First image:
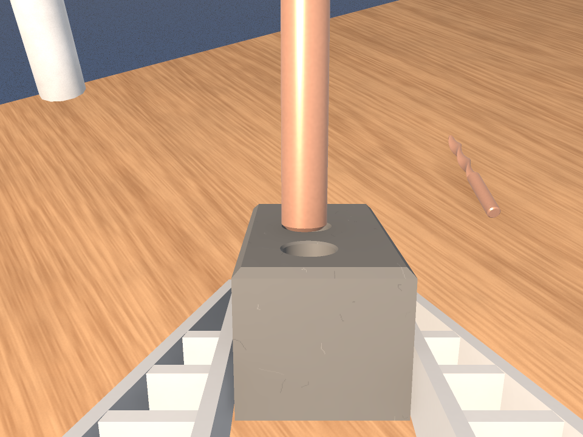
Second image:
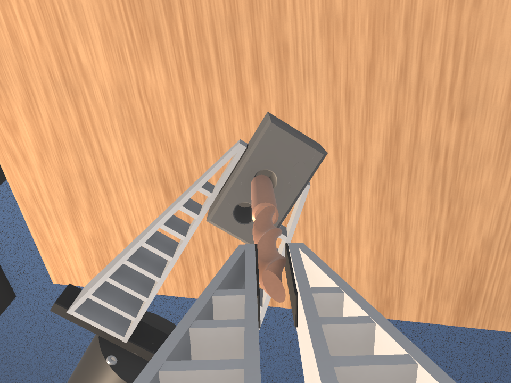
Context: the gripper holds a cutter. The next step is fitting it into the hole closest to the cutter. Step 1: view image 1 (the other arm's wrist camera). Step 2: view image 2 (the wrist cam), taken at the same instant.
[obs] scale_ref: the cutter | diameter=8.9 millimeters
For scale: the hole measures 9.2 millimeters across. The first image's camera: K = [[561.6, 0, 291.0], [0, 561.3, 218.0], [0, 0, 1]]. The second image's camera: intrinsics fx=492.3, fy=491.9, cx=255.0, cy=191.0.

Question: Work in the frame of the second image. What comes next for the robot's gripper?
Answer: Move the cutter 1.6 mm to the right and 1.5 mm toward the top of the picture. Then guide it straight in.
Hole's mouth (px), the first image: (306, 225)
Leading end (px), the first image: (304, 227)
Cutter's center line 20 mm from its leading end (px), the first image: (304, 124)
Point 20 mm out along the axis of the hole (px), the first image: (307, 124)
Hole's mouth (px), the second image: (265, 181)
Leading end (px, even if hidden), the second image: (261, 184)
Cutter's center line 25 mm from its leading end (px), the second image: (263, 201)
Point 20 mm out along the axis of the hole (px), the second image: (267, 193)
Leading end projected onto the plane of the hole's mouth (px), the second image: (261, 184)
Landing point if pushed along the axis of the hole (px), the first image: (304, 228)
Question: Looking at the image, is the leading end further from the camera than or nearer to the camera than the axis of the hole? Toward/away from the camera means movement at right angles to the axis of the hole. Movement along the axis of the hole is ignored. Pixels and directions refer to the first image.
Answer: Nearer
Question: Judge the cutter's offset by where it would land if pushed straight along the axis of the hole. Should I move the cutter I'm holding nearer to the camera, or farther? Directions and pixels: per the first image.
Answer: I should move it farther.
